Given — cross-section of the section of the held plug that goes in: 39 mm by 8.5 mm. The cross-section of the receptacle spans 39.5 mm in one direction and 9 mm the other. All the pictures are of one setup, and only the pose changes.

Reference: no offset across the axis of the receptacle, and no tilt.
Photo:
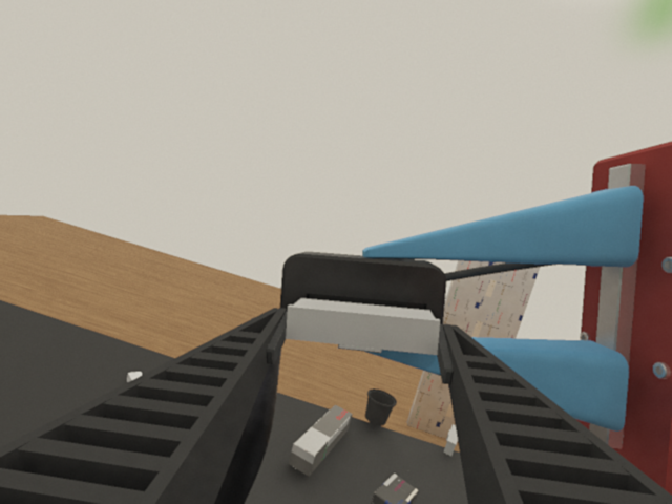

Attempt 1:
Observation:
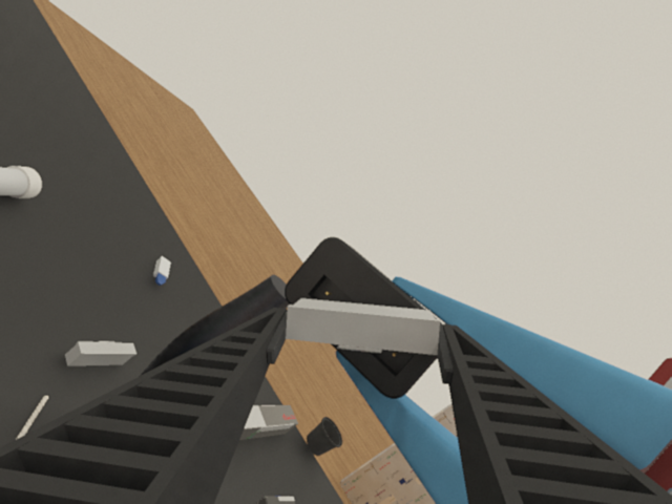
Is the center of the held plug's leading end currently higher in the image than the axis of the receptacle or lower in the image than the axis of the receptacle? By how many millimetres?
2.0 mm higher
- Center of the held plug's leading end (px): [363, 317]

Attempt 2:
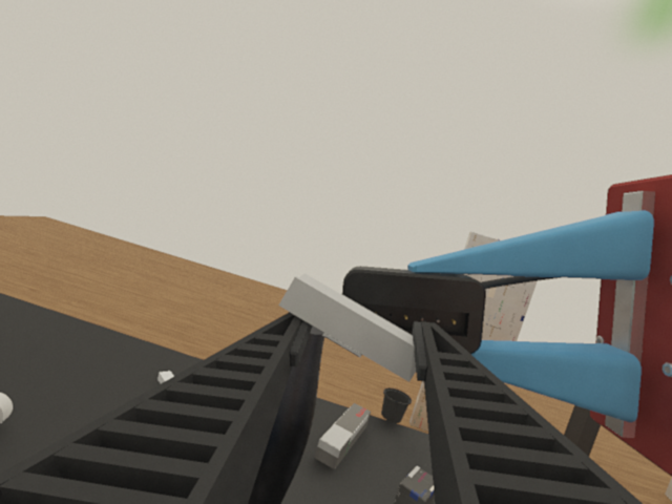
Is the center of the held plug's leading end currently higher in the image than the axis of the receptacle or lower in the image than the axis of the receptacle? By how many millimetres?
7.4 mm higher
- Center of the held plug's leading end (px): [353, 317]

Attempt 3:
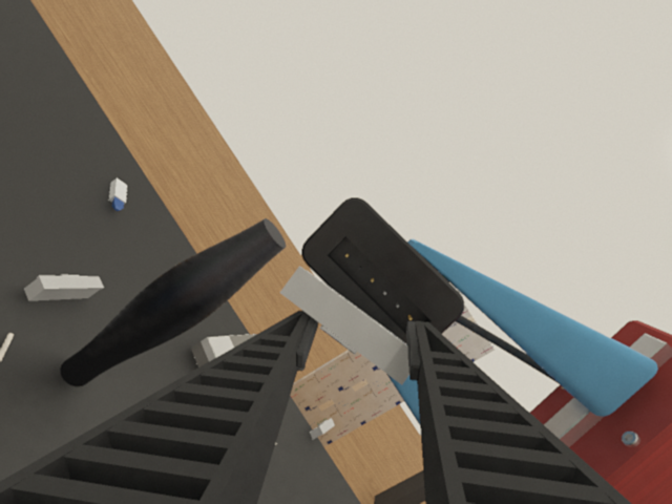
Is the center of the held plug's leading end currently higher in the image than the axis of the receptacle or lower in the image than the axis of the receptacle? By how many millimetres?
8.3 mm lower
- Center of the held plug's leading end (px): [350, 319]

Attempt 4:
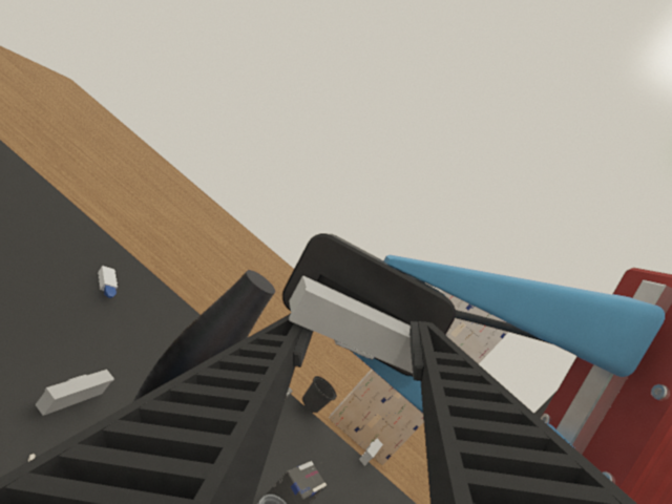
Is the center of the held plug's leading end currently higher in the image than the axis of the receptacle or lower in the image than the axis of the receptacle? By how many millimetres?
2.1 mm higher
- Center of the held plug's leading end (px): [353, 314]

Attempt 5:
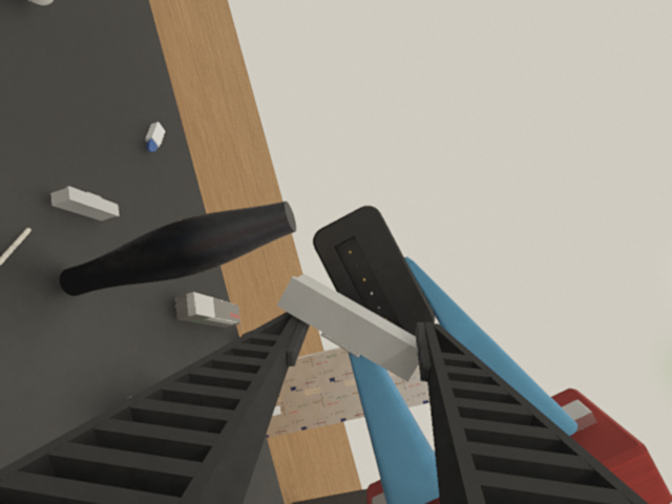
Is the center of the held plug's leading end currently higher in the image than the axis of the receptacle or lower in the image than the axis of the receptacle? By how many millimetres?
6.7 mm lower
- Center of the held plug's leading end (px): [353, 317]

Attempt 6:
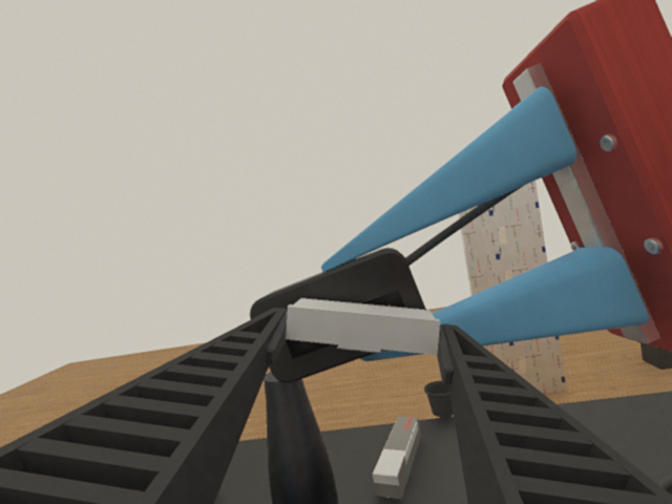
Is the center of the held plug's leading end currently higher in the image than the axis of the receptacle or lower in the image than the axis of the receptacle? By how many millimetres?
3.0 mm higher
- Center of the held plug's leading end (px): [363, 317]

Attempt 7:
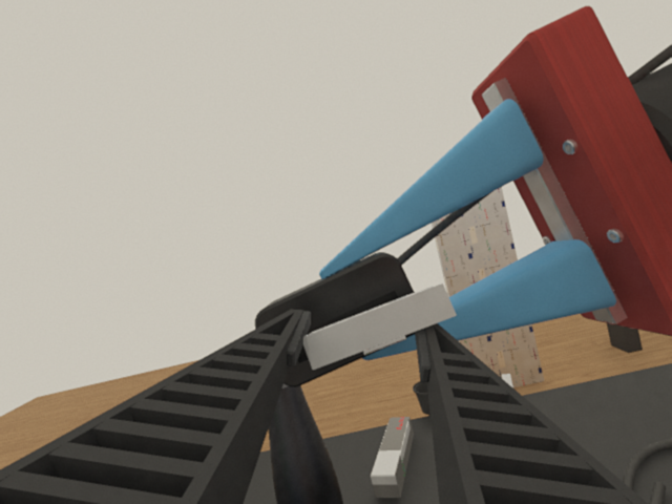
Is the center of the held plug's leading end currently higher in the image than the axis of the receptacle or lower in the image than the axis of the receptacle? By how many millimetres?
4.1 mm higher
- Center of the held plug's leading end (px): [376, 322]
